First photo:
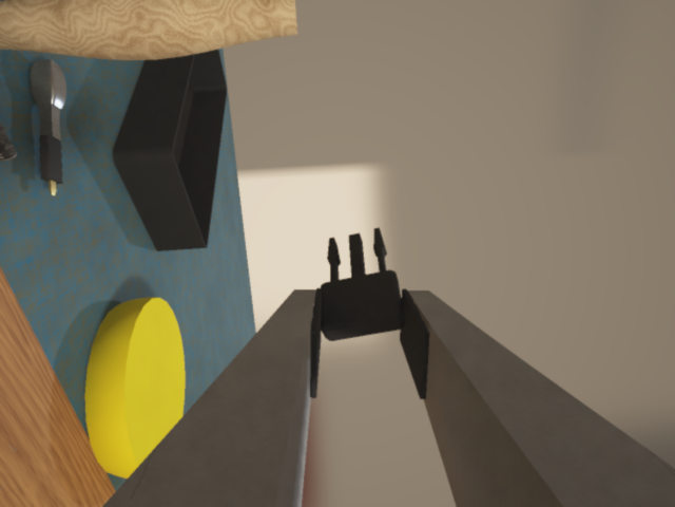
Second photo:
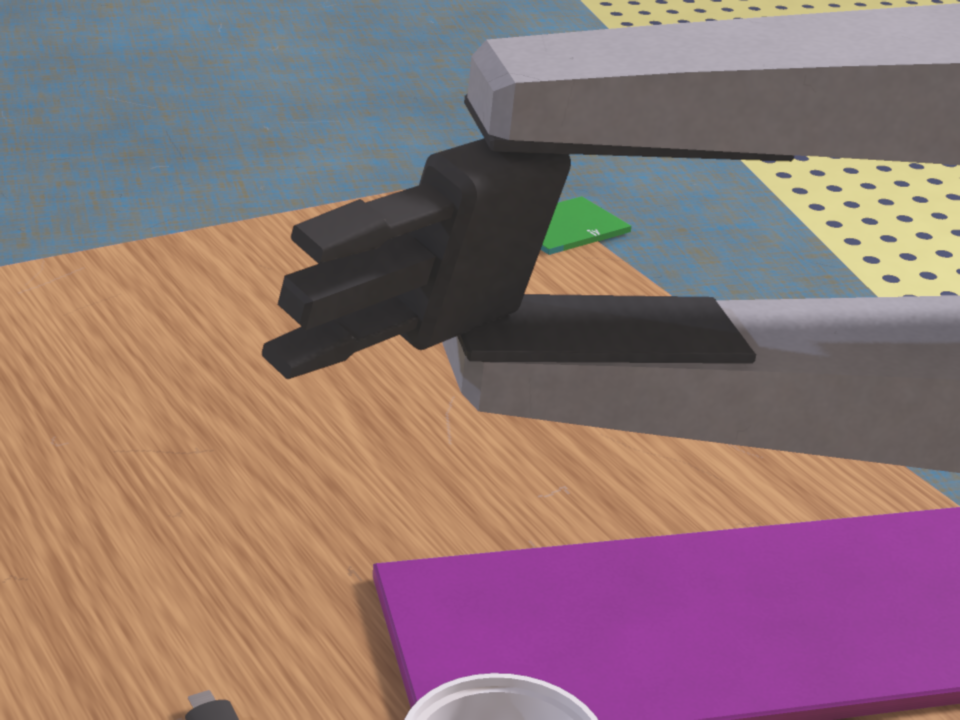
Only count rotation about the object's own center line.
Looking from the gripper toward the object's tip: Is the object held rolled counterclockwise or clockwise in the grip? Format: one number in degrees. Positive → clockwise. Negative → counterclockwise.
-16
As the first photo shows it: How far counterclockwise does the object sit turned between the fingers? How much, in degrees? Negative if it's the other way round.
16
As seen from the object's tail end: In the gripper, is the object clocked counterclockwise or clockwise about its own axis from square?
counterclockwise
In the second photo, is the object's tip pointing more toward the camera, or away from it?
toward
